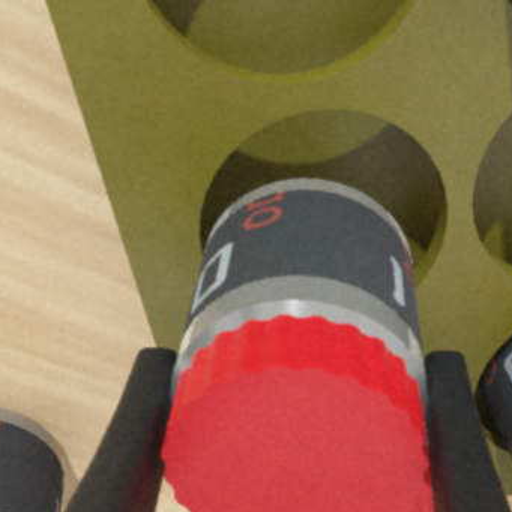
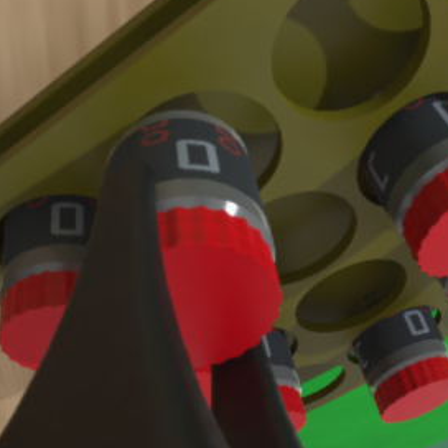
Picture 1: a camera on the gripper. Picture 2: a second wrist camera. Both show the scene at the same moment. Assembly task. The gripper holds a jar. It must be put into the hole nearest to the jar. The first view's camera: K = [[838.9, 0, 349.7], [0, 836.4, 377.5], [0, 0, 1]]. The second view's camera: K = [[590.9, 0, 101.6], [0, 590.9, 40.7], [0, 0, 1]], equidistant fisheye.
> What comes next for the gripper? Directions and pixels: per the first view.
Tilt the jar's tail end 10 deg right and 3 deg away from the camera, pivoting on its leading end. Shift the jar 5 mm right and 5 mm towards the camera. Then guide it straight in.
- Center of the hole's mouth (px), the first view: [326, 230]
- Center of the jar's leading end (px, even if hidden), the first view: [308, 269]
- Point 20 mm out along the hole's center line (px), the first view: [344, 286]
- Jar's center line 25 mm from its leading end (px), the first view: [303, 346]
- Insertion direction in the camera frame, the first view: [-0.18, -0.63, 0.76]
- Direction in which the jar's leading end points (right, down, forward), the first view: [0.00, -0.63, 0.78]
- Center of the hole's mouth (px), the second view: [201, 160]
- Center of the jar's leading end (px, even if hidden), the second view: [177, 170]
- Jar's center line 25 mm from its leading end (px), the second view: [182, 225]
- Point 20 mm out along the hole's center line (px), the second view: [214, 209]
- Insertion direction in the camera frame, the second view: [-0.04, -0.48, 0.88]
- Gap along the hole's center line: 3 mm
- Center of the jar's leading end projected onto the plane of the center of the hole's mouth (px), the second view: [175, 162]
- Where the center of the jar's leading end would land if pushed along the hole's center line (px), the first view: [306, 260]
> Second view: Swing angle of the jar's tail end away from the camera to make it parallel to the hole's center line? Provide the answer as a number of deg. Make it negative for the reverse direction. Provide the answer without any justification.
10
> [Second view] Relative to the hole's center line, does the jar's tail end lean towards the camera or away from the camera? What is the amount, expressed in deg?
10 deg towards
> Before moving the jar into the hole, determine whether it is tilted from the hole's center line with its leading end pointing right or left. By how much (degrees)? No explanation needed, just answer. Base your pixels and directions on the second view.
3 deg right
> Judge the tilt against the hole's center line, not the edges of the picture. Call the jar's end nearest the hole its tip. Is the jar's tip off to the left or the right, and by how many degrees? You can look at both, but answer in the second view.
The right, 3°
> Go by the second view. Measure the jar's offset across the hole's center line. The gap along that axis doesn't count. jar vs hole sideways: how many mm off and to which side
7 mm, left
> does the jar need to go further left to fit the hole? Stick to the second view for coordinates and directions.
no
